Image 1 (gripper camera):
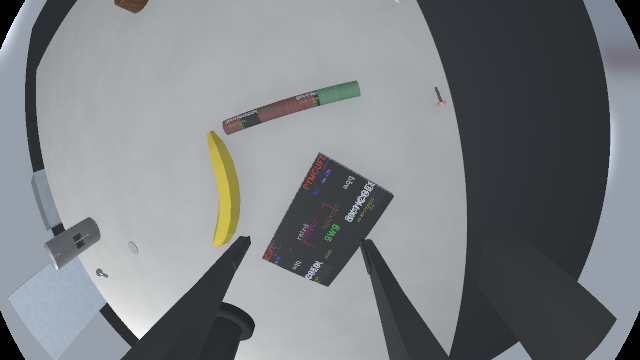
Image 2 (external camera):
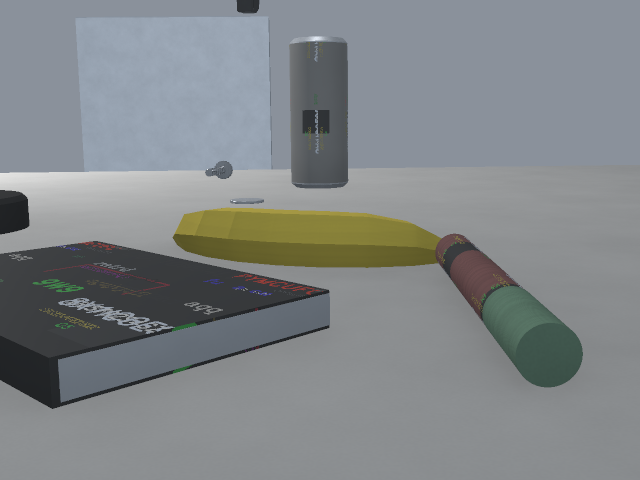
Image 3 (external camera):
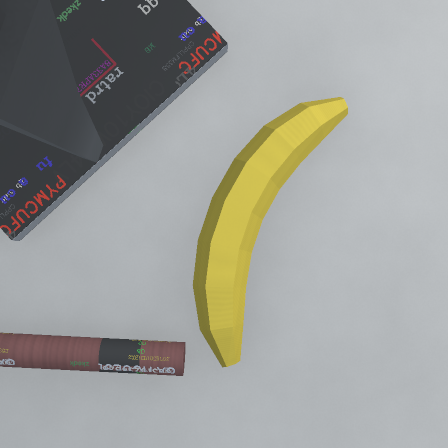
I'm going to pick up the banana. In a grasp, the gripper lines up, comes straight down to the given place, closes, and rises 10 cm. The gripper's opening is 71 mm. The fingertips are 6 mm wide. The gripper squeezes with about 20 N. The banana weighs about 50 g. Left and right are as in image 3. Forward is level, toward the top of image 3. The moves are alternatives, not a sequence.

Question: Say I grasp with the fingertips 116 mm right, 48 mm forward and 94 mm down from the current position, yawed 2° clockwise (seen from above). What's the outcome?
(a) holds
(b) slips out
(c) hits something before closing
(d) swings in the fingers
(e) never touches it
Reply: c

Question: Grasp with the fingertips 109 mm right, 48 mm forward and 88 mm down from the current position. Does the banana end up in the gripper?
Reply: No

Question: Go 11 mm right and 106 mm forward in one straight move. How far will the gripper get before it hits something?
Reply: All the way

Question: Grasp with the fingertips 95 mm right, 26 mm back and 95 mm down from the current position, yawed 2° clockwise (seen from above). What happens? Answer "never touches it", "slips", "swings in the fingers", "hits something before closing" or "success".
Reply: success

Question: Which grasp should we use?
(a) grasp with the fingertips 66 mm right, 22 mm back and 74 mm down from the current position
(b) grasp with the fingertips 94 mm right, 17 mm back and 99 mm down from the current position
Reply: (b)

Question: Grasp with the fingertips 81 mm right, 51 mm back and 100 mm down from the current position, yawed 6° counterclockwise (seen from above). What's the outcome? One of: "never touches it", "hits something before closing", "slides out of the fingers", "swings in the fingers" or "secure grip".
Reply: secure grip
